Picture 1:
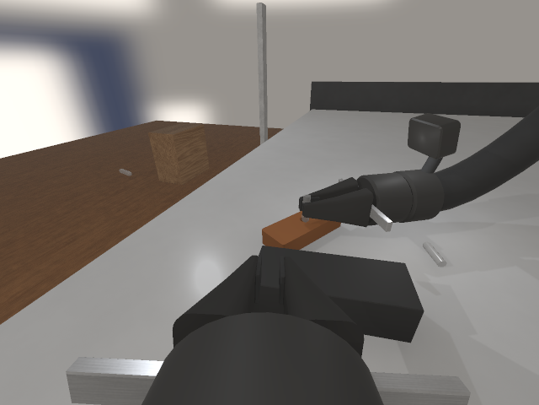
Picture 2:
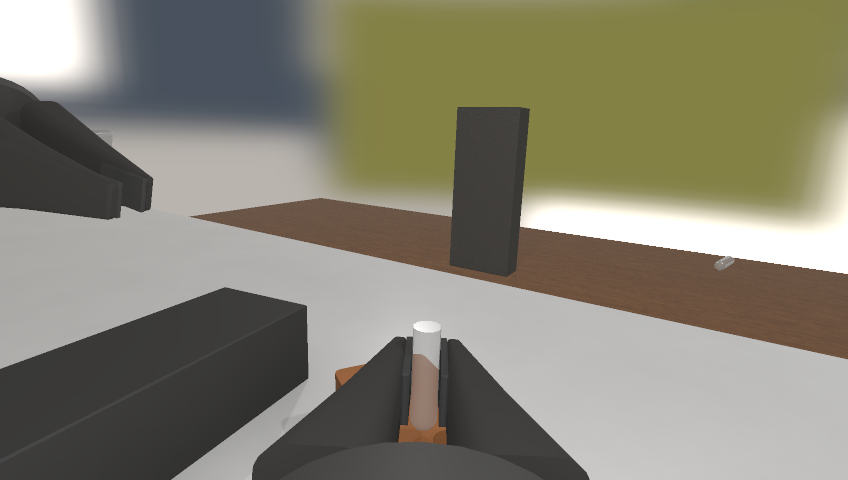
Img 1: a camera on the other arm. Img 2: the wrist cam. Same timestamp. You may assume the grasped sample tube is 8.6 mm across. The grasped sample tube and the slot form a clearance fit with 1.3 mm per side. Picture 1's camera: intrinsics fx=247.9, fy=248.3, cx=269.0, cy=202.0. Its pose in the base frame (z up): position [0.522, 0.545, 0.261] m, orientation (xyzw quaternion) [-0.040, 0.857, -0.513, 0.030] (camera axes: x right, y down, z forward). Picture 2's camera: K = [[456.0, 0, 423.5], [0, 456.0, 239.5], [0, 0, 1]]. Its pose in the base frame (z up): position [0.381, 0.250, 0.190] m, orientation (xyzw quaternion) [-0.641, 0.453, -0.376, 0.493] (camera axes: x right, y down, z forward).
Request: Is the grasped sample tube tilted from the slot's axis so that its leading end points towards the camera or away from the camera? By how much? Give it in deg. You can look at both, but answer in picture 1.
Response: 0°

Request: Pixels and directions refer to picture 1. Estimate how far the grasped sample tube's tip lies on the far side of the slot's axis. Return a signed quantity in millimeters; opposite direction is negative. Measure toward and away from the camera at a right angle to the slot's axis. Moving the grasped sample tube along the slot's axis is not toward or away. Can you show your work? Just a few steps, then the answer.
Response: Picture 1: leading end at (305, 221), slot at (304, 219)
Picture 2: leading end at (423, 427), slot at (450, 438)
Let g be the gap along the axis, d the offset away from picture 1's camera, and s the offset to the right in picture 1
s ≈ 1.2 mm
In picture 1 it looks -3.0 mm out along the axis: 0.85 g + 0.53 d = -3.0
In picture 2 it looks -9.0 mm across the axis (right is positive): 0.96 d - 0.28 s = -9.0
Solving: g = 2.1 mm, d = -9.0 mm
So: -9.0
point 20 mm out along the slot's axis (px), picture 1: (305, 205)
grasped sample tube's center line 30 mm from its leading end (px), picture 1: (306, 199)
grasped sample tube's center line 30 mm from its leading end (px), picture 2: (426, 342)
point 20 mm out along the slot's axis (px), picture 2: (453, 382)
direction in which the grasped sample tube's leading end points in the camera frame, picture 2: [-0.04, 0.97, 0.23]
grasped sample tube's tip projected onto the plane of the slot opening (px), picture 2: (422, 433)
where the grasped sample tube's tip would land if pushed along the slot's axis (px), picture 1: (305, 223)

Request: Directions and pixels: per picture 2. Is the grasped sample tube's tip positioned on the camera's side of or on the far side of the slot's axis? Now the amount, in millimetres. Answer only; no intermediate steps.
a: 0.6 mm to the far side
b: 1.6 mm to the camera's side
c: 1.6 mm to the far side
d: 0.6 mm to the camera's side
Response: c

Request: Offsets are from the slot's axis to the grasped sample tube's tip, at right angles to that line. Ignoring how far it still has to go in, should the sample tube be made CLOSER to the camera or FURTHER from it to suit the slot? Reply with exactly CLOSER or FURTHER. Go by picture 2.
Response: CLOSER
